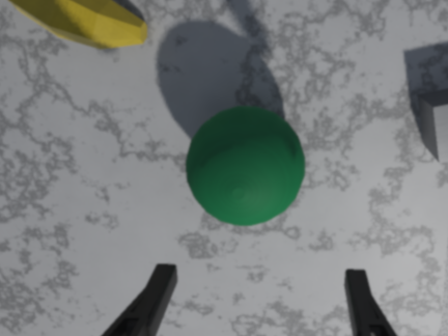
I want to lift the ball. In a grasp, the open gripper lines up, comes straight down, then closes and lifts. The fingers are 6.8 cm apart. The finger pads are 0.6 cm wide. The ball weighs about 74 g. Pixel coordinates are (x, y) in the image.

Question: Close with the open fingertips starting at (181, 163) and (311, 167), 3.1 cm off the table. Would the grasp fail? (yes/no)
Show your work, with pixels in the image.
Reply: Way in: clear.
The fingers overlap it by 3.0 cm from their tips.
Width at the pads: 6.1 cm
Once gripped, the pads press on it head-on.
Weight: about 74 g
Center of mass: (246, 164), 0.1 cm horizontally from the middle of where it's gripped
The pads can hold that.
Answer: no
